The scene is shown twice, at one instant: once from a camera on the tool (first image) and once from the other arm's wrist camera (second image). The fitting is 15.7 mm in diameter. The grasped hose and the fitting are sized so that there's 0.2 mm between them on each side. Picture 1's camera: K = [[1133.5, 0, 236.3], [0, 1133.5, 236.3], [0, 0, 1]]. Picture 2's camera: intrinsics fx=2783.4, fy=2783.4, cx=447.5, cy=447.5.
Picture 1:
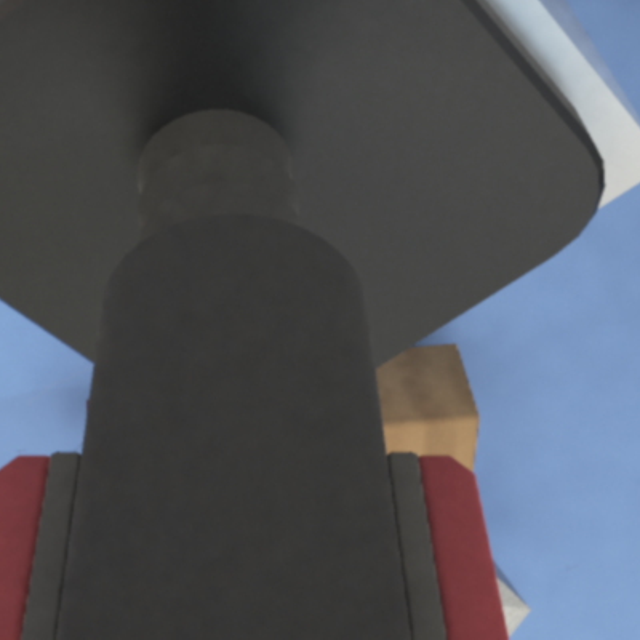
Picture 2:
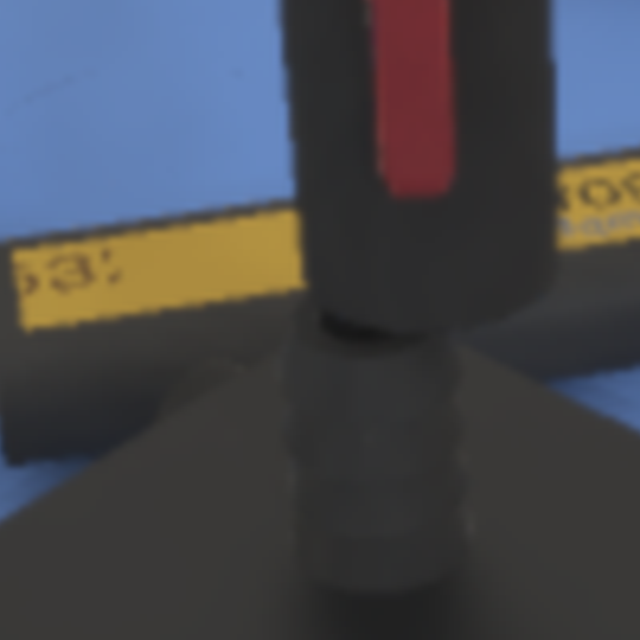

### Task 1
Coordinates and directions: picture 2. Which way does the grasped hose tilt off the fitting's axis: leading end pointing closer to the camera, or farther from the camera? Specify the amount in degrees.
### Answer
4 degrees closer
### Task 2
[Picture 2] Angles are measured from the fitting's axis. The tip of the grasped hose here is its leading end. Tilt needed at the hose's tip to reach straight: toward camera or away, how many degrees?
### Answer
Away, 4°
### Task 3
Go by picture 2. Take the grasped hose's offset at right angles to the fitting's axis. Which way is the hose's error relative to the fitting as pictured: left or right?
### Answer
Right
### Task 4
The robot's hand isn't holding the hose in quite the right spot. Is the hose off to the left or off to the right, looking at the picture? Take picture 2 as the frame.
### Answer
It's off to the right.
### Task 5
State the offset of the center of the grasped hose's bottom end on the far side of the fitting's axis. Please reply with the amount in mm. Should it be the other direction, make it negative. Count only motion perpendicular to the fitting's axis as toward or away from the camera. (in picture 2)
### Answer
0
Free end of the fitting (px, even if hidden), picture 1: [230, 332]
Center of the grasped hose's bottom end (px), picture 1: [234, 315]
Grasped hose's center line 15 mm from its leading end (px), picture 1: [234, 463]
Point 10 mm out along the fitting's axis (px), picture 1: [239, 420]
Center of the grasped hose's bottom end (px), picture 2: [431, 270]
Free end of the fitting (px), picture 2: [365, 316]
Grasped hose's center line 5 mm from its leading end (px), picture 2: [428, 215]
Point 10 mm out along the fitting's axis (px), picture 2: [358, 211]
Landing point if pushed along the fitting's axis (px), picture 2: [433, 310]
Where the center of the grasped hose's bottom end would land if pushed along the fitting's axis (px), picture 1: [231, 283]
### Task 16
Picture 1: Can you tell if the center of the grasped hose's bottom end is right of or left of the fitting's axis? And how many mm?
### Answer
0 mm
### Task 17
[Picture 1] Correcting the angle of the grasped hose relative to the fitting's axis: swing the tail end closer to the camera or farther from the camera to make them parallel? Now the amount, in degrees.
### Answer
1 degree farther
